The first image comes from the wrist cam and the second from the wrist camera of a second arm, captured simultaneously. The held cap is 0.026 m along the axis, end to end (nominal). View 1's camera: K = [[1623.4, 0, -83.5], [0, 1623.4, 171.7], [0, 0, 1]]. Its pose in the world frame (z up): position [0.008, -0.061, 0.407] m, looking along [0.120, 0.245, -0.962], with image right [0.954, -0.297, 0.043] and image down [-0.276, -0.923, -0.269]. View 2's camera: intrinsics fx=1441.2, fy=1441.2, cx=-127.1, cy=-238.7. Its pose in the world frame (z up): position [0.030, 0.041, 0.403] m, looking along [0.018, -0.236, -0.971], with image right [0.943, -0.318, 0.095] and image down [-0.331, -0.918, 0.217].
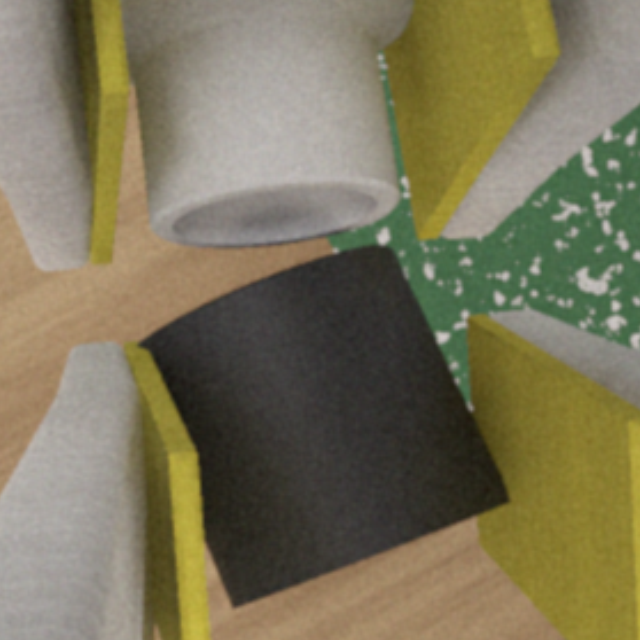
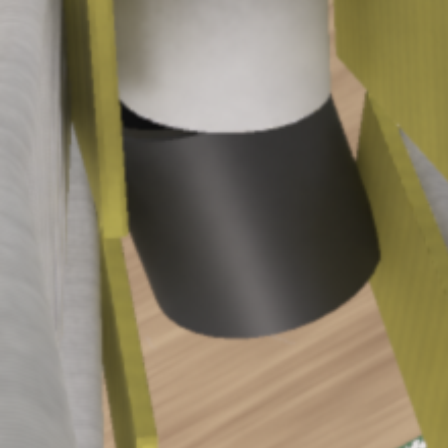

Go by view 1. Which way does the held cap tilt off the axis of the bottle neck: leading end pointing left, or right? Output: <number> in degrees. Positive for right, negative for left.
-16
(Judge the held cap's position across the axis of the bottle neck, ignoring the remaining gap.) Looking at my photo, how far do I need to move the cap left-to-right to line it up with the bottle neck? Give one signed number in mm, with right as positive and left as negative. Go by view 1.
+2 mm
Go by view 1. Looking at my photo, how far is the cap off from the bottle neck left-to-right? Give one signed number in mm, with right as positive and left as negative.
-2 mm
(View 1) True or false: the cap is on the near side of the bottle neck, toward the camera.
False
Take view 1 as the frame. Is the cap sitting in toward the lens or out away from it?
out
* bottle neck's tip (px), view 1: (274, 217)
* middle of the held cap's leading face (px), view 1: (258, 303)
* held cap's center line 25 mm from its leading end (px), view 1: (367, 547)
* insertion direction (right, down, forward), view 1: [-0.06, -0.95, 0.30]
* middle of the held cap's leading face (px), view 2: (194, 72)
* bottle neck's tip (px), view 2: (220, 86)
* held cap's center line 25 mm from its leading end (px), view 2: (262, 255)
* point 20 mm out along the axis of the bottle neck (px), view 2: (228, 259)
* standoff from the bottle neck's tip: 5 mm
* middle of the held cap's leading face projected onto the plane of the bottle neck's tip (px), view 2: (192, 34)
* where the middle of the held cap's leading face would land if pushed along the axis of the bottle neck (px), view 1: (252, 257)
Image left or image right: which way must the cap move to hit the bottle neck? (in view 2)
Image right
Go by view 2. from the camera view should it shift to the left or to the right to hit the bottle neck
to the right
